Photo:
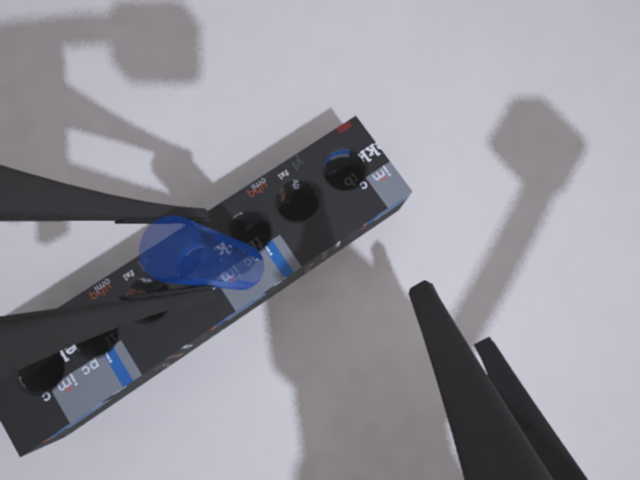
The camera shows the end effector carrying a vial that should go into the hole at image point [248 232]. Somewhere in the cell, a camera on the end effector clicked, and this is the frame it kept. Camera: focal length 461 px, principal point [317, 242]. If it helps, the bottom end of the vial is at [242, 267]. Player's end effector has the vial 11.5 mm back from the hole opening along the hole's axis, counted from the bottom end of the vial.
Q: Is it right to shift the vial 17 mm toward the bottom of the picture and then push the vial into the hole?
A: Not yet. That move goes the wrong way. Tilt the vial's top 9° to the right and 2° toward the top of the picture, pivoting on its lower end. Shift the vial 17 mm toward the top of the picture. Then push it straight in.
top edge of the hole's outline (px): [248, 210]
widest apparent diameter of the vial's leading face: 41 px
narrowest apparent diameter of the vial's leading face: 39 px
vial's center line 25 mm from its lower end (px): [219, 261]
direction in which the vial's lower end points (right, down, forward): [0.16, 0.13, 0.98]
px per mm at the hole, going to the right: 2.3
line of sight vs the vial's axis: 19°
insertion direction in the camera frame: [-0.01, 0.18, 0.98]
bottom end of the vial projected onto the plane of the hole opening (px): [247, 270]
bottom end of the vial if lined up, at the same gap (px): [244, 226]
